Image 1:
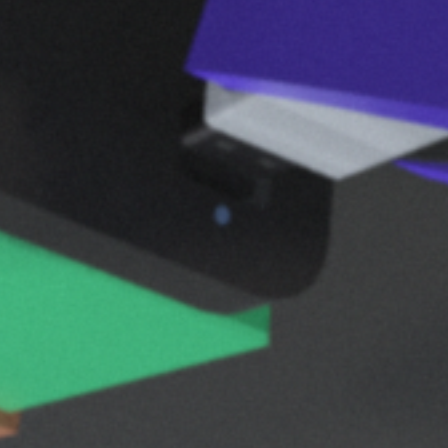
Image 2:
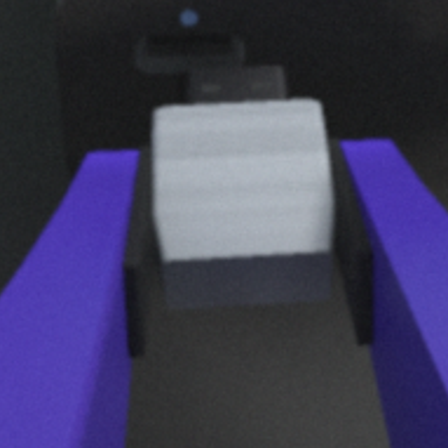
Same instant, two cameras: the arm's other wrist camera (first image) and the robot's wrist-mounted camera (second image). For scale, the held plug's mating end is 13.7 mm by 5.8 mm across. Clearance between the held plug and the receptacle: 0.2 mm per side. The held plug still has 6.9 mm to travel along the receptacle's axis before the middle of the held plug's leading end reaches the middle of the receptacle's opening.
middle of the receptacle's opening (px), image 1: [225, 171]
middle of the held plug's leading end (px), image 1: [226, 141]
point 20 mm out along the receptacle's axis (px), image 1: [345, 118]
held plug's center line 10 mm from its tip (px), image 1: [286, 113]
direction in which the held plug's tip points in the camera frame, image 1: [-0.47, 0.30, 0.83]
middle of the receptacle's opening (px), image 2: [189, 53]
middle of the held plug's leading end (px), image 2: [234, 84]
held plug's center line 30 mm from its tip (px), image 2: [247, 276]
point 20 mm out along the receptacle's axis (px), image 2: [191, 164]
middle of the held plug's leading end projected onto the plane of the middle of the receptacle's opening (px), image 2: [232, 49]
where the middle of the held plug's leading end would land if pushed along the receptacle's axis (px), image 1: [188, 159]
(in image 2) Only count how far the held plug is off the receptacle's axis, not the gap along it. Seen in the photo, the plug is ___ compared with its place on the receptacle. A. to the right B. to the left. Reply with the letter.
A
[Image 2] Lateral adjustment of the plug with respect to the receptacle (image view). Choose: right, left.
Left
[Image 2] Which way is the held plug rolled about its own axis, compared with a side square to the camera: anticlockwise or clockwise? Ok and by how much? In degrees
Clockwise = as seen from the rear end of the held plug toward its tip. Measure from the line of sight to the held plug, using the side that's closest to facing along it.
clockwise, 2 deg
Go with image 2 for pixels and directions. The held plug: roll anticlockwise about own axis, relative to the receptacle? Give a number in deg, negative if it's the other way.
2
